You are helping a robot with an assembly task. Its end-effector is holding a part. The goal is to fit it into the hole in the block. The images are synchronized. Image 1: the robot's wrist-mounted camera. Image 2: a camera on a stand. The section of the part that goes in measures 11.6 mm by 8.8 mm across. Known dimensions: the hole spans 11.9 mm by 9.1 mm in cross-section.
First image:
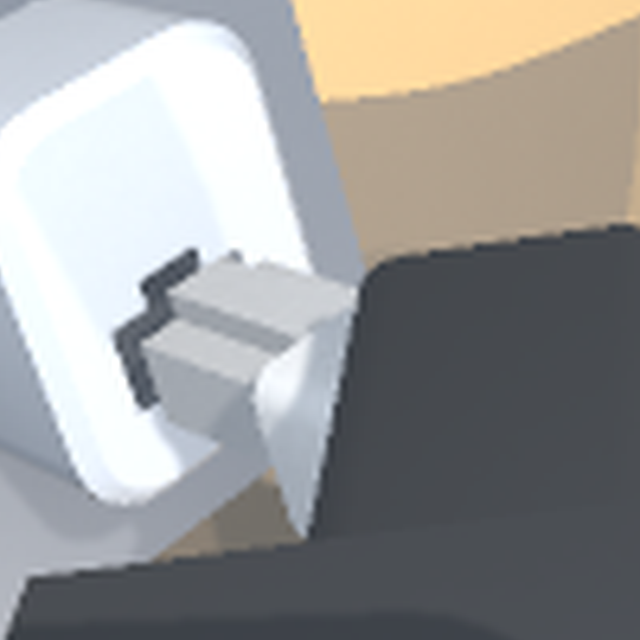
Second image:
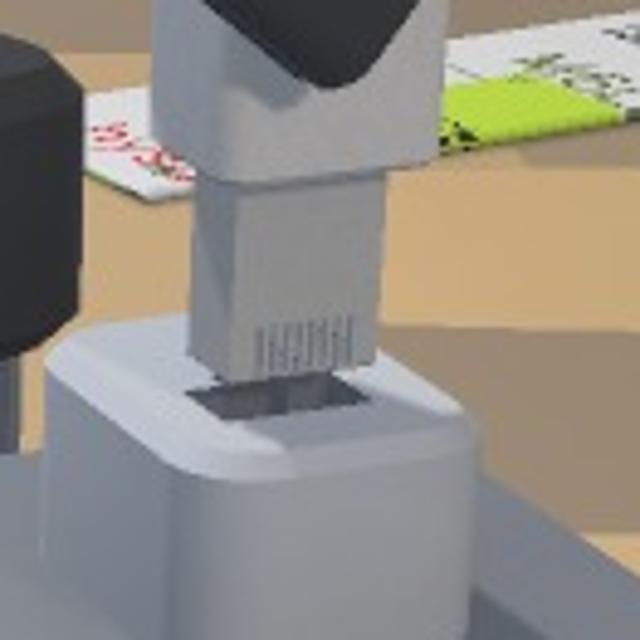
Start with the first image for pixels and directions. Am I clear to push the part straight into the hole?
Yes. It's lined up and straight, so push it straight in.
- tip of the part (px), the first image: (214,339)
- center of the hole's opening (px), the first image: (189,330)
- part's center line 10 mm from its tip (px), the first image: (310,374)
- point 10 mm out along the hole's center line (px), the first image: (283,365)
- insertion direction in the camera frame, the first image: [-0.75, -0.23, 0.61]
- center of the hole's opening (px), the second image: (277,396)
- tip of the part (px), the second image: (281,361)
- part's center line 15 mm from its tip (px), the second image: (292,152)
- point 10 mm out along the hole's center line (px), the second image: (284,259)
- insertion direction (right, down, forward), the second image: [-0.02, 0.87, 0.49]
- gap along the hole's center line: 2.6 mm
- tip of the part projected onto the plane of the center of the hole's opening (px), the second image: (279,396)
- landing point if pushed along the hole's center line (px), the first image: (190,330)
